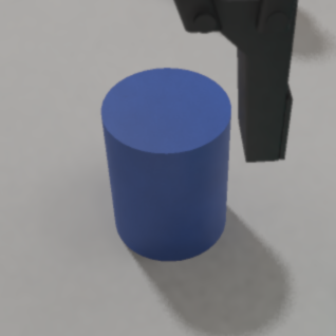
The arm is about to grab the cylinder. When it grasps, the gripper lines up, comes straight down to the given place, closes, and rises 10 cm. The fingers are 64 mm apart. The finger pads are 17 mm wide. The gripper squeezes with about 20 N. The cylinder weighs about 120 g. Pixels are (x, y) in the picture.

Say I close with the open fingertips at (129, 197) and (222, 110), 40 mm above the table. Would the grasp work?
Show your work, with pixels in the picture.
Way in: clear.
The fingers overlap it by 25 mm from their tips.
Width at the pads: 50 mm
Once gripped, the pads press on it head-on.
Weight: about 120 g
Center of mass: (168, 167), 2 mm horizontally from the middle of where it's gripped
The pads can hold that.
Answer: Yes
